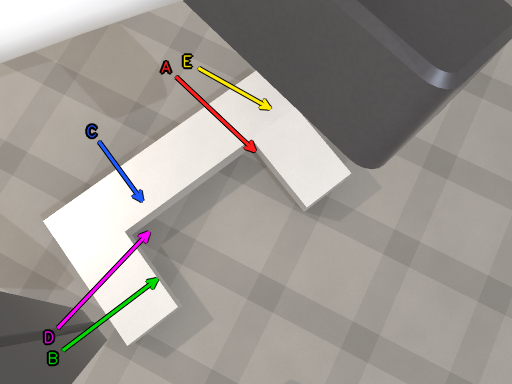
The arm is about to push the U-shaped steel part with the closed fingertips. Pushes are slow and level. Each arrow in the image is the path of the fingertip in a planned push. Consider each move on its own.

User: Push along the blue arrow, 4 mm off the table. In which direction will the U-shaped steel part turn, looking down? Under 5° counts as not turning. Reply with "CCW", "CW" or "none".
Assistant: CCW

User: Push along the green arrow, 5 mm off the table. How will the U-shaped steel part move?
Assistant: It slides, and turns counterclockwise by about 10° (seen from above).
